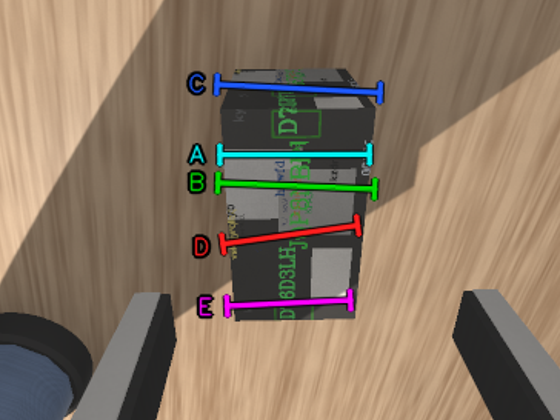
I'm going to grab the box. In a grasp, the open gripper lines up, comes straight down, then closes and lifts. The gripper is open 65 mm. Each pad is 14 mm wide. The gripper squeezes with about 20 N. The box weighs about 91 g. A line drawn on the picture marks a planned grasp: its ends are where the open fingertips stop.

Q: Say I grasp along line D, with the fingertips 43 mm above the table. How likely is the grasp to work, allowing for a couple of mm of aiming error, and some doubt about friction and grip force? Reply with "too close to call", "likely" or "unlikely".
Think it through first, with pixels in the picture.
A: Open fingertips: [222, 244] and [357, 225]
Way in: clear.
The fingers overlap it by 23 mm from their tips.
Width at the pads: 57 mm
Once gripped, the pads press on it about 10° from head-on.
Weight: about 91 g
Center of mass: [292, 189], 19 mm horizontally from the middle of where it's gripped
The pads can hold that.
Answer: likely
